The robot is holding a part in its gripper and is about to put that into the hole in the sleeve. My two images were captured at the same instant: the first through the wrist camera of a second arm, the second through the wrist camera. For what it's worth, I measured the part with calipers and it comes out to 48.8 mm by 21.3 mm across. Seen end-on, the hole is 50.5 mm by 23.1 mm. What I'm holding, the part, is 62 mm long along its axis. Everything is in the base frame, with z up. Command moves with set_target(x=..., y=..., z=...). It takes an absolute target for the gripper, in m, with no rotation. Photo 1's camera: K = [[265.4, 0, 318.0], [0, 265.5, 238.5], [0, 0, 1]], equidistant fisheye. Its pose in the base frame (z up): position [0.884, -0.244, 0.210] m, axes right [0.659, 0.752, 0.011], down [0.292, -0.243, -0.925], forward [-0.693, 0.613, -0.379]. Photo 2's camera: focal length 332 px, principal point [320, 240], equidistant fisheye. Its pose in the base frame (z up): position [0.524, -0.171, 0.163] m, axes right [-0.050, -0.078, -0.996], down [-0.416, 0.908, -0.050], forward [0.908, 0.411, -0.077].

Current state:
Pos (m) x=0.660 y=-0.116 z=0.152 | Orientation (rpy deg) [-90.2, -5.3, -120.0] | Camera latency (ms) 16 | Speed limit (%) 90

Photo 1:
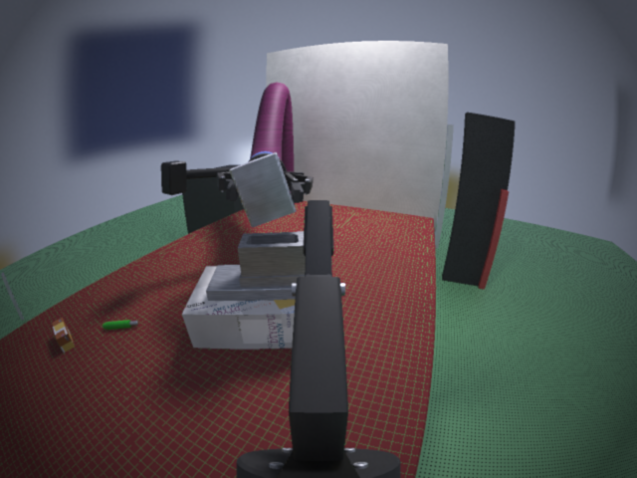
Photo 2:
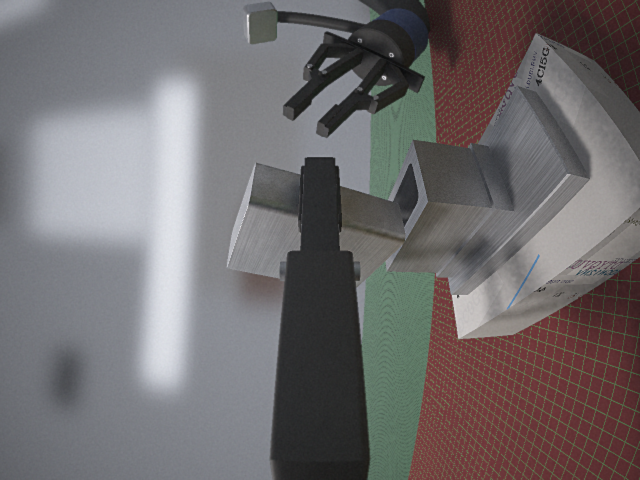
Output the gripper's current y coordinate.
-0.116 m
